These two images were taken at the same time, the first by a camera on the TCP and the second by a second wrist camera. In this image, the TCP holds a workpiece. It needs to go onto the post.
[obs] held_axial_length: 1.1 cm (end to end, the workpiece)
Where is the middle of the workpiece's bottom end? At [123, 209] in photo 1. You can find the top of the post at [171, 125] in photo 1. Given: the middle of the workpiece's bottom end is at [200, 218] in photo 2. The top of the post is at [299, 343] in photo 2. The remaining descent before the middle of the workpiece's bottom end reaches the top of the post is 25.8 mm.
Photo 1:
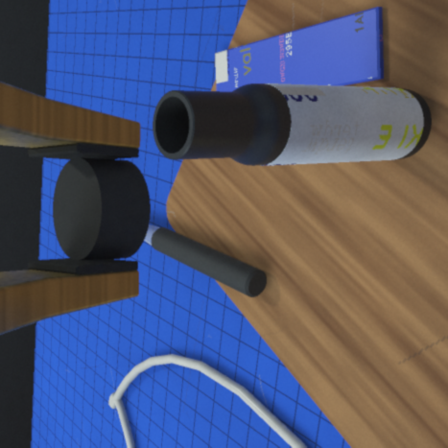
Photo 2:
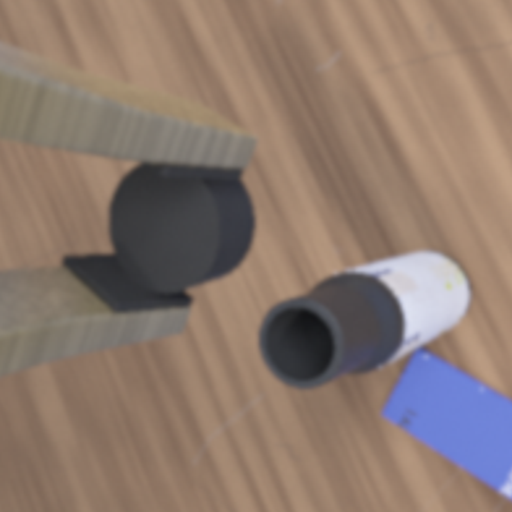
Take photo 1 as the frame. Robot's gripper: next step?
Tilt the workpiece's tail end 4° toward the bottom of the picture, pivoting on its leading end. Move the workpiece 18.6 mm toward the top of the picture and 16.7 mm away from the viewer. Then push it straight on.
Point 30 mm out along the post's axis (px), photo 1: [64, 125]
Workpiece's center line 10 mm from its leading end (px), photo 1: [81, 209]
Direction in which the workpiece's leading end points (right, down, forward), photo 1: [0.87, 0.00, 0.49]
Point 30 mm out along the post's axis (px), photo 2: [221, 375]
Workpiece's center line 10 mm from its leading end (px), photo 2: [166, 225]
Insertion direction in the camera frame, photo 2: [0.55, -0.05, 0.84]
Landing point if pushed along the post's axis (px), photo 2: [269, 213]
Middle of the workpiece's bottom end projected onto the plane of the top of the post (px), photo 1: [218, 201]
